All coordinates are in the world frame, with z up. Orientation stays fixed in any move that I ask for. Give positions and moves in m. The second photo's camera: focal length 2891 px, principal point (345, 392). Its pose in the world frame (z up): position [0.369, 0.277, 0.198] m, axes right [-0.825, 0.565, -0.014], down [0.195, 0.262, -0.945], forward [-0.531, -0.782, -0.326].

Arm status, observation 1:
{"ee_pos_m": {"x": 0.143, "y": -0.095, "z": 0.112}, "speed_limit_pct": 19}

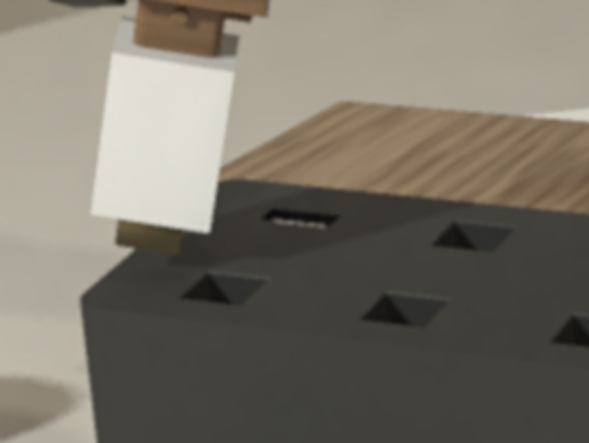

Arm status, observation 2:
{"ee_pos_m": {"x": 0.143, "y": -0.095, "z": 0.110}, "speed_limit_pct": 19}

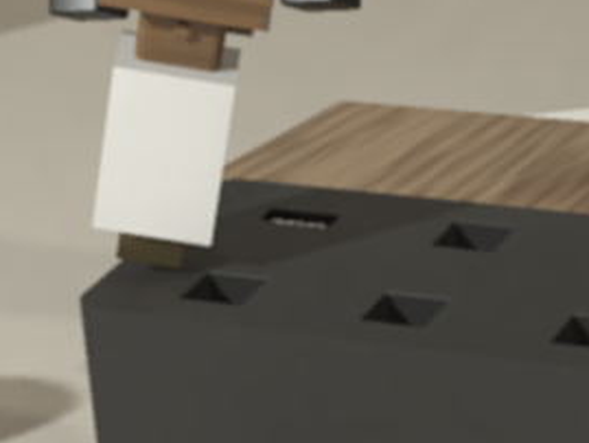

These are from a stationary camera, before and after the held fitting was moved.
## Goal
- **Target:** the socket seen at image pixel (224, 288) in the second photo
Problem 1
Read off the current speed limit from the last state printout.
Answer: 19%
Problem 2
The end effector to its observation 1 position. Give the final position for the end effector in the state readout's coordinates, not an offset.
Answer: {"x": 0.143, "y": -0.095, "z": 0.112}
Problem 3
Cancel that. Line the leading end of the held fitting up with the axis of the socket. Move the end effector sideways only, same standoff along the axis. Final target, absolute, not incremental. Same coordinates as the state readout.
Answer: {"x": 0.139, "y": -0.080, "z": 0.109}
